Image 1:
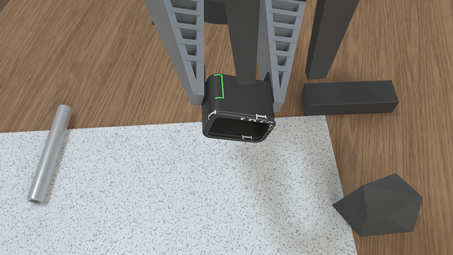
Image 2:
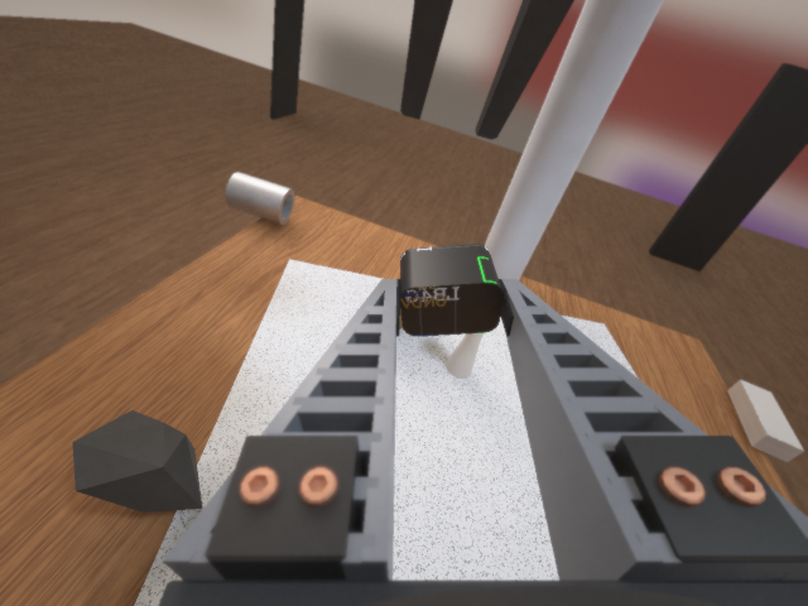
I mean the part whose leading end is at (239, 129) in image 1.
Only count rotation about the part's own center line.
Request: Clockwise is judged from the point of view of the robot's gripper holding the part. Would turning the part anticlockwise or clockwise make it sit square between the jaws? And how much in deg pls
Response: Clockwise, 4°
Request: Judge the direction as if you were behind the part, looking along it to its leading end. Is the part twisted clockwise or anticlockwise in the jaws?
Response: Anticlockwise
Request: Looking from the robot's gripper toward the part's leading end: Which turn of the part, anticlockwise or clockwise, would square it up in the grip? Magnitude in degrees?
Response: Clockwise, 4°
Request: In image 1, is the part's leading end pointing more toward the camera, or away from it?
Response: Toward
